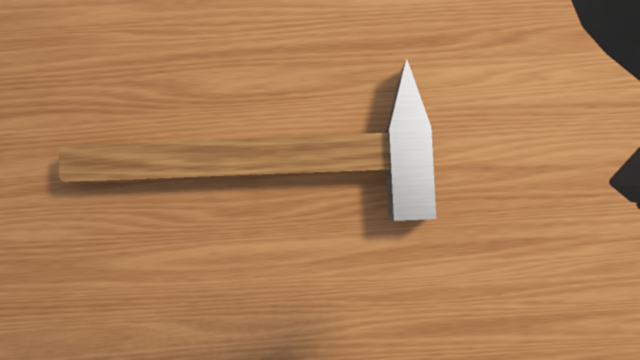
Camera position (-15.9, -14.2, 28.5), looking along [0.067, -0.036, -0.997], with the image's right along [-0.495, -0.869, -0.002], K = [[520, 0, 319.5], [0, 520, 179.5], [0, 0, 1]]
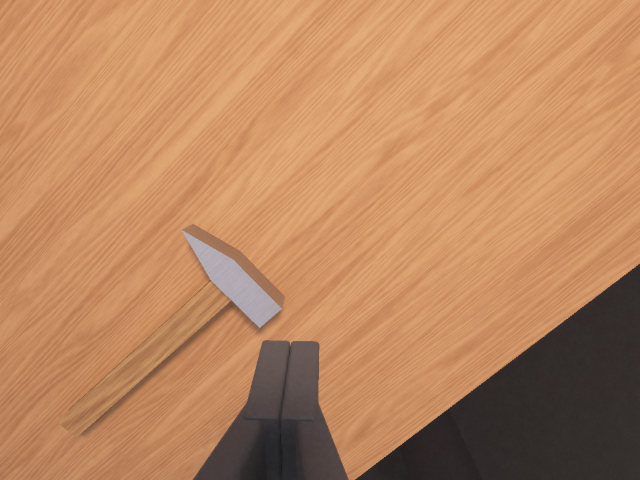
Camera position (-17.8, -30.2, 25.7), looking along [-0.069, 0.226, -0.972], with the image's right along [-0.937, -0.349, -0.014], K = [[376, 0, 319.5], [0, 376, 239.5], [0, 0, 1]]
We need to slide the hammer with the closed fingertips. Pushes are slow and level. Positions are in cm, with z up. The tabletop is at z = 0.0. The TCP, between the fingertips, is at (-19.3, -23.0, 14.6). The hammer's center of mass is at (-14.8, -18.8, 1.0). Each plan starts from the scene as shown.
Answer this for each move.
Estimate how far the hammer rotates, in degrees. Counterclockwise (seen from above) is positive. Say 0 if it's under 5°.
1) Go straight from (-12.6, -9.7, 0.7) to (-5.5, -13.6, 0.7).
-40
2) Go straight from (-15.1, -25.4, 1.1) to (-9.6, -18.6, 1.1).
45
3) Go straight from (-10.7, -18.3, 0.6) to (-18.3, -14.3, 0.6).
74
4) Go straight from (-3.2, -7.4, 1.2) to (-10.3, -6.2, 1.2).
18
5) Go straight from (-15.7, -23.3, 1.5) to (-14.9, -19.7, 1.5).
0
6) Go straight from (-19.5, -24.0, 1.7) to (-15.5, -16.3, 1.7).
-54
